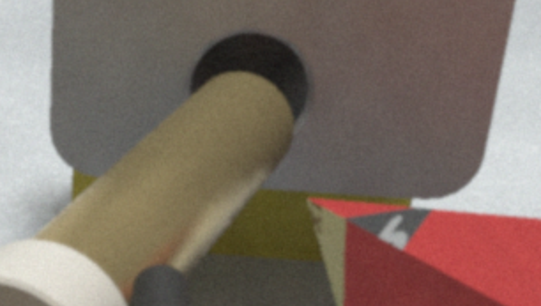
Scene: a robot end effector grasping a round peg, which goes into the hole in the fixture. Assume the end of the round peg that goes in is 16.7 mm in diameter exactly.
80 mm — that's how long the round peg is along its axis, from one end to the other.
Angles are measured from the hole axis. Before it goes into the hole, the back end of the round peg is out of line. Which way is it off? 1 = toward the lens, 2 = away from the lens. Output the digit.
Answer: 1

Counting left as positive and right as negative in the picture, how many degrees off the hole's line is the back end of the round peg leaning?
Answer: 18°

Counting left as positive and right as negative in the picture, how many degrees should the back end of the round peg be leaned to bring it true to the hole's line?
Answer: -18°

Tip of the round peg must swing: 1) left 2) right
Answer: 1

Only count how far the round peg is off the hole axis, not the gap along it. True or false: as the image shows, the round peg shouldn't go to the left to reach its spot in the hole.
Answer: True

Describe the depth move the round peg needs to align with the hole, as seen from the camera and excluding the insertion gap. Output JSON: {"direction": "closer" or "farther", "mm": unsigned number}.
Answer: {"direction": "closer", "mm": 2.2}

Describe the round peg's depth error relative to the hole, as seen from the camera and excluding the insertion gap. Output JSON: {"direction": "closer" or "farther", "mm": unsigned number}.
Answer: {"direction": "farther", "mm": 2.2}

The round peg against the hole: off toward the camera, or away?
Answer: away
